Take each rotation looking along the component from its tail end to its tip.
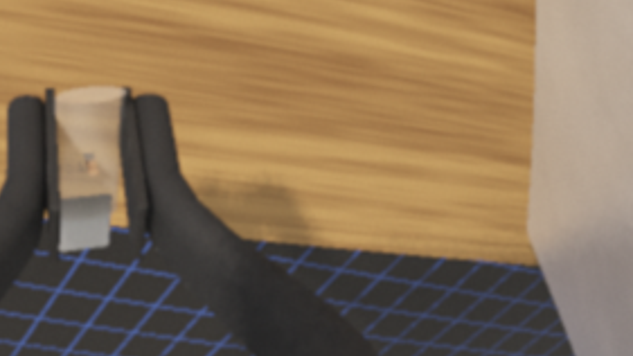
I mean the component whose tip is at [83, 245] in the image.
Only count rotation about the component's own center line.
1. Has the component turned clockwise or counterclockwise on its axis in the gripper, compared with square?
Counterclockwise
